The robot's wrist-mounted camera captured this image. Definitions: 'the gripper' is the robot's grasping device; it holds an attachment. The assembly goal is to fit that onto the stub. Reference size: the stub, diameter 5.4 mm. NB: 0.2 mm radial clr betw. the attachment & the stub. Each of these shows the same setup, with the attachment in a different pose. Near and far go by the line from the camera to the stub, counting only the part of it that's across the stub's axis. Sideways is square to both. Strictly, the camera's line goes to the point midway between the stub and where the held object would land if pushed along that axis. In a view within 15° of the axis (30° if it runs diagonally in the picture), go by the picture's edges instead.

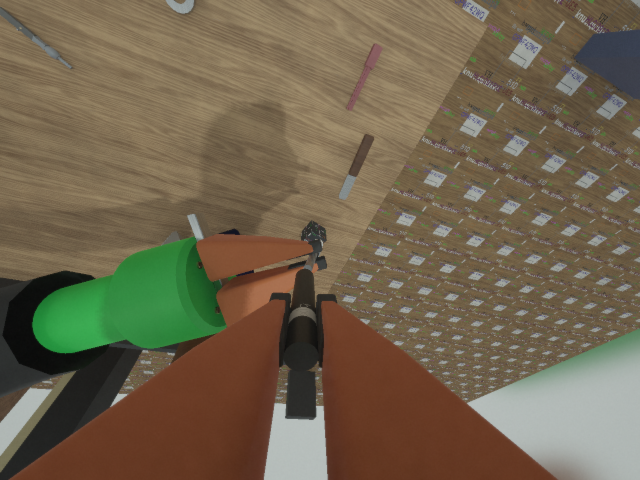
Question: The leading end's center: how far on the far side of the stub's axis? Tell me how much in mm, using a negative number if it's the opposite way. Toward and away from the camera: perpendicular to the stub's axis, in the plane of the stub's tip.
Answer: +0.1
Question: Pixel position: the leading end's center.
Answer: [304, 277]
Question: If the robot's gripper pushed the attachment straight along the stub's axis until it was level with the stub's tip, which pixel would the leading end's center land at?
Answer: [307, 269]

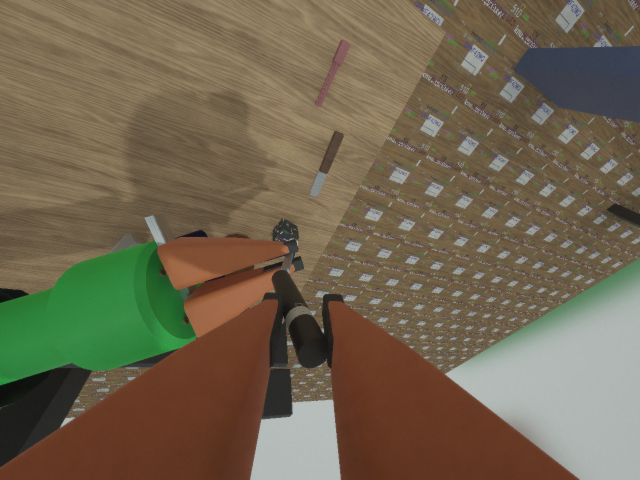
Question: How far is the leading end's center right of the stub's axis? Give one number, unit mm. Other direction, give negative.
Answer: -1.0
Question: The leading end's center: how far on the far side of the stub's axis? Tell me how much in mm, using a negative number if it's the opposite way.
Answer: +0.8
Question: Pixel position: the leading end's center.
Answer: [280, 278]
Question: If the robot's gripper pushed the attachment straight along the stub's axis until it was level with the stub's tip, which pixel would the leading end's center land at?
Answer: [282, 272]

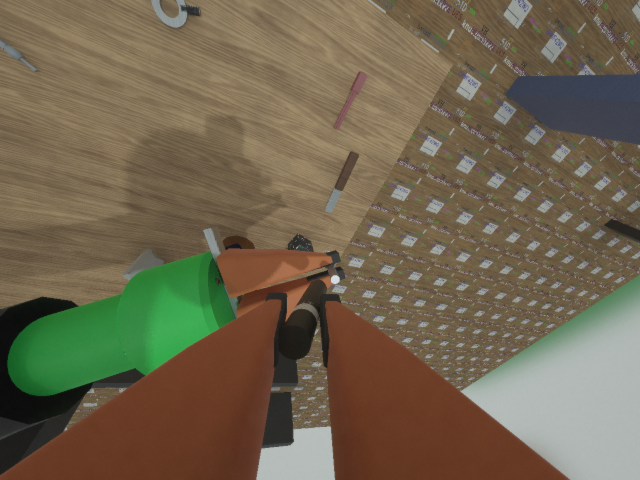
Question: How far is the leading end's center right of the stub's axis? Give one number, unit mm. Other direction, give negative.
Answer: -11.0
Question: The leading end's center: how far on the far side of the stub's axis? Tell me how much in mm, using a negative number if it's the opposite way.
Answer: -2.7
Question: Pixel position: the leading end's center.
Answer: [317, 288]
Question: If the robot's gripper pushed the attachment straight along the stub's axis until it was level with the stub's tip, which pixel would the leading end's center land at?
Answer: [316, 279]

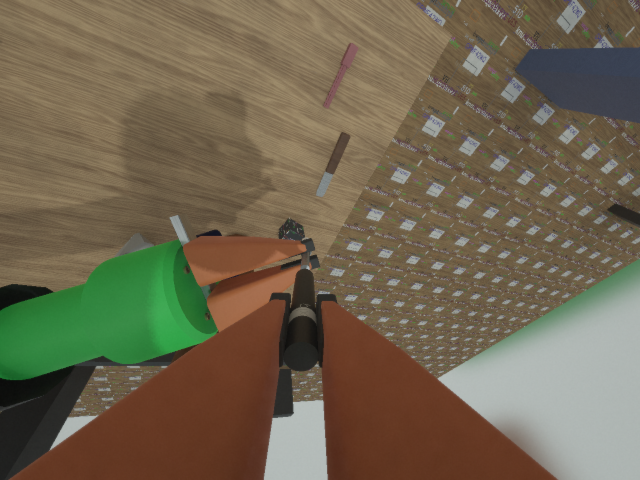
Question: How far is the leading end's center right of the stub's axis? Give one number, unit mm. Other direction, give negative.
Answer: 0.0
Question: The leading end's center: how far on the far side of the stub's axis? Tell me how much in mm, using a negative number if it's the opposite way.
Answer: 0.0
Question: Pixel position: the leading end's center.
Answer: [304, 277]
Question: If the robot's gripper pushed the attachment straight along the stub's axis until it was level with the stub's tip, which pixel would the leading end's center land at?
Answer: [304, 269]

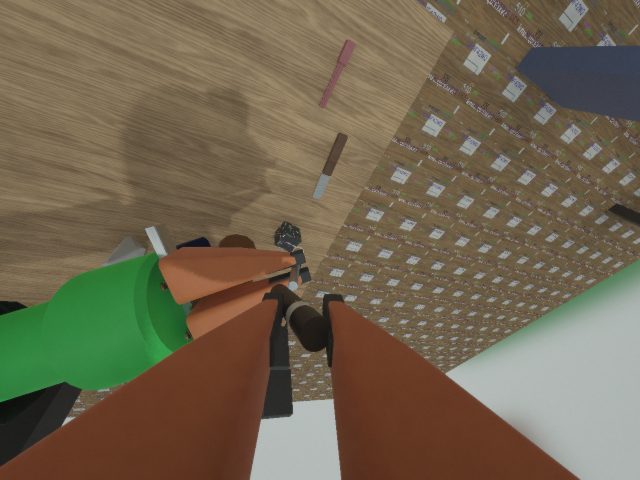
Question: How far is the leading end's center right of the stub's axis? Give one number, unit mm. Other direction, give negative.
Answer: -6.4
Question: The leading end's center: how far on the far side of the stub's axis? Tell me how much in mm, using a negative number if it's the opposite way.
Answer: +4.5
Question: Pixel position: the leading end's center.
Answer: [279, 293]
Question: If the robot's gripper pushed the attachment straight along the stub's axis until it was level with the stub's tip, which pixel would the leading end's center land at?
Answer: [279, 291]

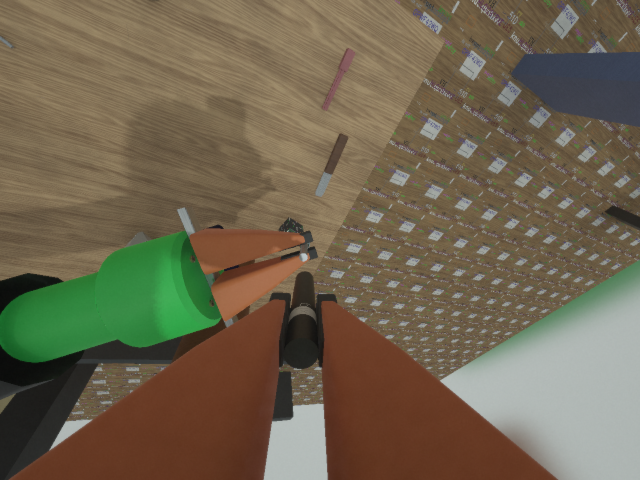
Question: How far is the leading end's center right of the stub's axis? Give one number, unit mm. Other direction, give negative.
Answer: +1.4
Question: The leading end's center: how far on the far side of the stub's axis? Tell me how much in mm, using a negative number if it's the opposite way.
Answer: +5.7
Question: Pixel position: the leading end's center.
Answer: [304, 279]
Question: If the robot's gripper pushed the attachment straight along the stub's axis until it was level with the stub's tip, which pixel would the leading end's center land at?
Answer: [305, 265]

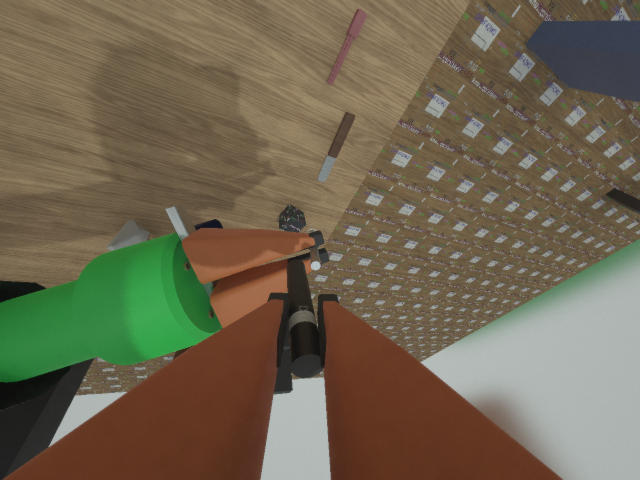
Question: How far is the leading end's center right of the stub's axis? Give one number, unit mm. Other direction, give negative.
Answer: -10.9
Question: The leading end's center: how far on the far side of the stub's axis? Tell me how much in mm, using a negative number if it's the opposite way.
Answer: -0.6
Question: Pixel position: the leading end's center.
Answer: [295, 267]
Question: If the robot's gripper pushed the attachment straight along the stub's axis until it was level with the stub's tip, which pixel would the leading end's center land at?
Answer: [296, 265]

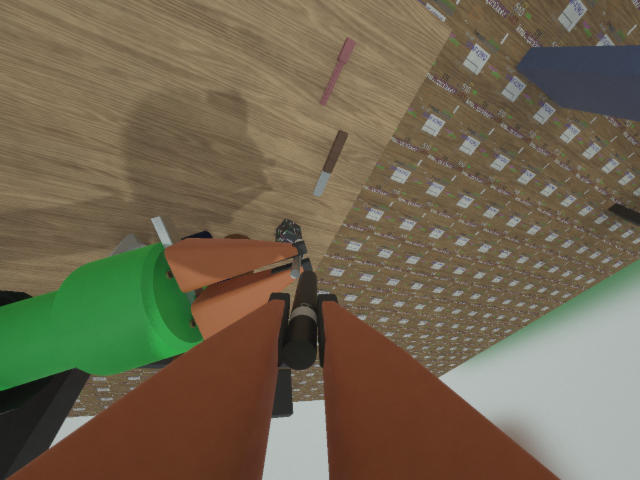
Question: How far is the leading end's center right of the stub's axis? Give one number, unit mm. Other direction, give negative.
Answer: +7.5
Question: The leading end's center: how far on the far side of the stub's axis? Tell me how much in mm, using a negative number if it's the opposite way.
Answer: +0.6
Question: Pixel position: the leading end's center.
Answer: [308, 278]
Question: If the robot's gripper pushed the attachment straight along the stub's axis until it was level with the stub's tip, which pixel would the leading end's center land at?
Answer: [308, 276]
